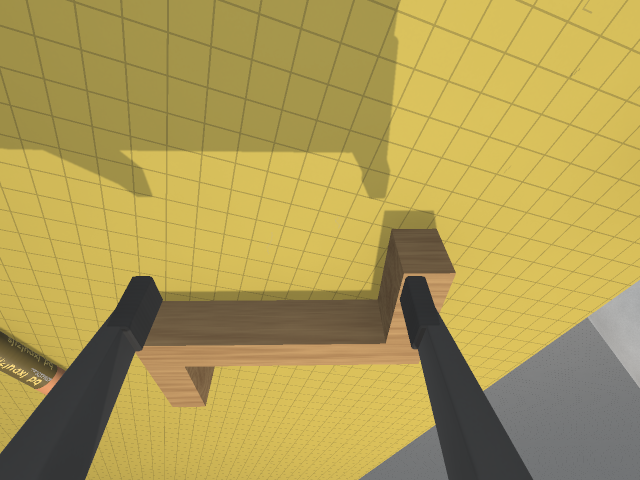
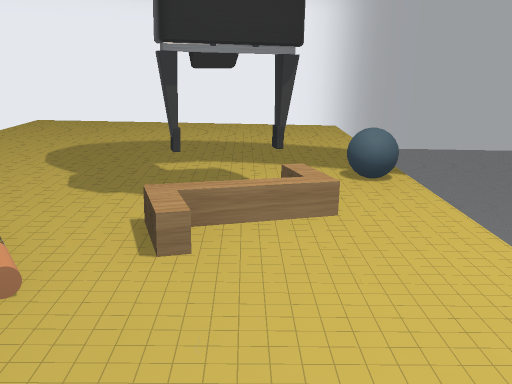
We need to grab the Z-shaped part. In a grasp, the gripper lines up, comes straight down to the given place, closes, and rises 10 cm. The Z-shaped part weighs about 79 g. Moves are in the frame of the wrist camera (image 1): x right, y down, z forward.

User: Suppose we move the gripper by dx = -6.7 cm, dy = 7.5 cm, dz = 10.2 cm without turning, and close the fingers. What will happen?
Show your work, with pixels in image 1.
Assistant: Open fingertips: (130, 382) and (259, 380)
Their height above the table: 1.2 cm
Way in: clear.
The fingers overlap it by 1.4 cm from their tips.
Width at the pads: 1.9 cm
Once gripped, the pads press on it head-on.
Weight: about 79 g
Center of mass: (283, 332), 8.4 cm horizontally from the middle of where it's gripped
The pads can hold that.
Answer: It's held firmly, and lifts cleanly.

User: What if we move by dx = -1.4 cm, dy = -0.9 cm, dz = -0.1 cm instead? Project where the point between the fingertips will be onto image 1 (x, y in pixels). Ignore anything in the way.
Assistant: (239, 260)

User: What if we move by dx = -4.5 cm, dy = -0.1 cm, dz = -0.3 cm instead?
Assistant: (143, 287)

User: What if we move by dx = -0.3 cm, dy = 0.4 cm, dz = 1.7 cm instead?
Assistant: (278, 292)

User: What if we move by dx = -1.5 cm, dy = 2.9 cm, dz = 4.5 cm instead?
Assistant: (261, 335)

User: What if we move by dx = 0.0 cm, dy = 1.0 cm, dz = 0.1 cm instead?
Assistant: (281, 316)

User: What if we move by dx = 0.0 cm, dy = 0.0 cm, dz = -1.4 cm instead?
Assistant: (275, 295)

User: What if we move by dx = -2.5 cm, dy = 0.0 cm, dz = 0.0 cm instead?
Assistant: (206, 288)

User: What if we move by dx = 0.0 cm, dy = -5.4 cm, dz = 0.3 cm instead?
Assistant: (282, 129)
